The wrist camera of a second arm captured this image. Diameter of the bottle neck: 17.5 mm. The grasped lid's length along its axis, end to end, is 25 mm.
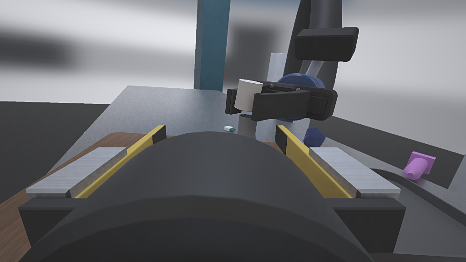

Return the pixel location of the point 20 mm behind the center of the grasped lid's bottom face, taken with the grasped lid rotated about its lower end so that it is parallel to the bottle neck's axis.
[248, 86]
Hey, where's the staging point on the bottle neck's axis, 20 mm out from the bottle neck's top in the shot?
[251, 94]
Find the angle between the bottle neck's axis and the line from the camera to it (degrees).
77.6 degrees
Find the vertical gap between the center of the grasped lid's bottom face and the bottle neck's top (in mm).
8 mm
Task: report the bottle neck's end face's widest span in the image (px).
18 px
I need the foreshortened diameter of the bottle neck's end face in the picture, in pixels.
4 px
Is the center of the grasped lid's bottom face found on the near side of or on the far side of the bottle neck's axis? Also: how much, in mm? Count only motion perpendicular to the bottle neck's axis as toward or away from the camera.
Can't tell exactly from this view: somewhere between 19 mm to the near side and 0 mm. I'd look again from closer, or from another side.
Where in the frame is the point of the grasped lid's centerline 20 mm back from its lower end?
[250, 86]
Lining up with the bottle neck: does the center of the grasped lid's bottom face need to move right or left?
Right
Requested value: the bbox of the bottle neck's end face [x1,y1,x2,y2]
[239, 113, 257, 118]
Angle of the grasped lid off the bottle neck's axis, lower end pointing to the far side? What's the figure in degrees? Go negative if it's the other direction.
2.2
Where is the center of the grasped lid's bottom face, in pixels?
[245, 108]
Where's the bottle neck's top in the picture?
[248, 116]
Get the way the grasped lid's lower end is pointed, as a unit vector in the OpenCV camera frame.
[-0.17, 0.93, 0.34]
